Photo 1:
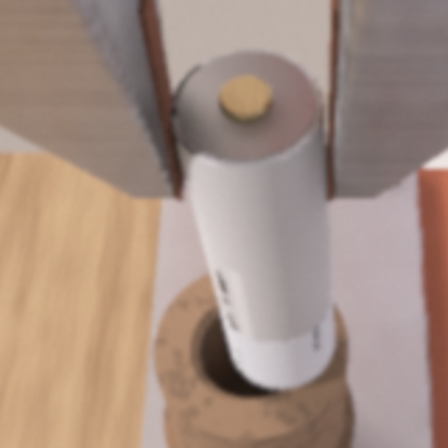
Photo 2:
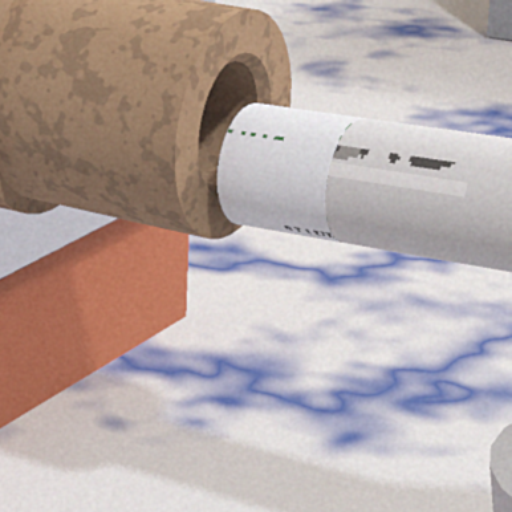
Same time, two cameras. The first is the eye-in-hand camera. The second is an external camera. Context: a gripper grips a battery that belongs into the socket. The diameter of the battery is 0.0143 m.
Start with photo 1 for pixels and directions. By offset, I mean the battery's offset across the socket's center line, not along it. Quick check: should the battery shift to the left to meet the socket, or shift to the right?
It should shift to the left.
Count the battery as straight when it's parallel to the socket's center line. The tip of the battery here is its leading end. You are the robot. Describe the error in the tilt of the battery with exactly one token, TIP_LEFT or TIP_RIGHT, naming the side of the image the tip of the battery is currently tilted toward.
TIP_RIGHT
